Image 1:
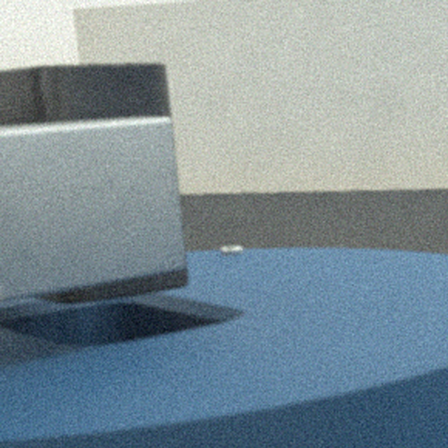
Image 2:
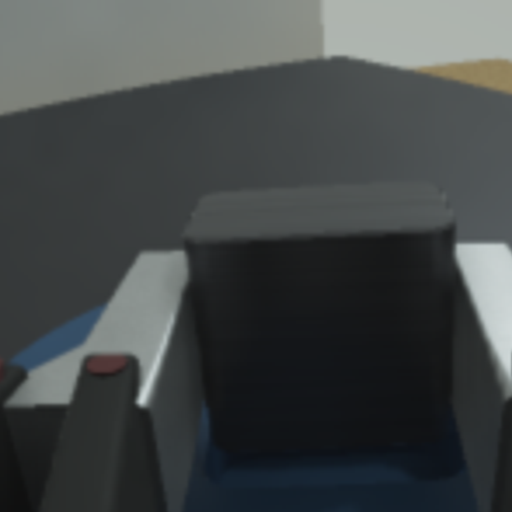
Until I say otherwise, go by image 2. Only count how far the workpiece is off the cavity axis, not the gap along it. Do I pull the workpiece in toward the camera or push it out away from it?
Push it out away from the camera, 3.3 mm.
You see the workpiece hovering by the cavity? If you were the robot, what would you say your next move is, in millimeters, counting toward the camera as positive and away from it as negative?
-3.3 mm
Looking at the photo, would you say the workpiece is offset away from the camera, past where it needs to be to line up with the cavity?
No
